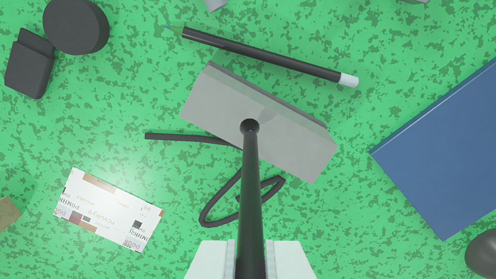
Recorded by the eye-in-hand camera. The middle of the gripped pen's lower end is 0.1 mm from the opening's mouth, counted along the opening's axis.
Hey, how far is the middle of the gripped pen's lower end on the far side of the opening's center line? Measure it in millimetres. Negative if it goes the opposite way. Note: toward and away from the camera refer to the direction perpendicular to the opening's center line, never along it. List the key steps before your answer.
Leading end at [250, 130], opening at [249, 127]
Gap along the axis ≈ 0.1 mm
Pushed straight in, it lands at [250, 130]
Its miss has a component of 2.4 px further from the camera
Scale that way ≈ 1.51 px/mm
Offset = 2.4 / 1.51 = 1.6 mm
So: 1.6
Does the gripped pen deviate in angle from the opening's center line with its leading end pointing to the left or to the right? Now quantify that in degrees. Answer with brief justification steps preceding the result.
Leading end at [250, 130]
50 mm back along its center line: [250, 162]
If it were straight, that would be at [250, 162]
The difference has a component of 0.0 px to the right
At about 2.07 px/mm, that's 0.0 / 2.07 = 0.0 mm
Its back end leans asin(0.0 / 50) = 0° that way
So: 0°
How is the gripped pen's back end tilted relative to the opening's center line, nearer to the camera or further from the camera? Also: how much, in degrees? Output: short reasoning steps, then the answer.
Leading end at [250, 130]
50 mm back along its center line: [250, 162]
If it were straight, that would be at [250, 162]
The difference has a component of 0.0 px further from the camera
At about 1.91 px/mm, that's 0.0 / 1.91 = 0.0 mm
Its back end leans asin(0.0 / 50) = 0° that way
So: 0°
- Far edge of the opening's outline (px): [249, 137]
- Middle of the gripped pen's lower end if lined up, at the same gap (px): [249, 128]
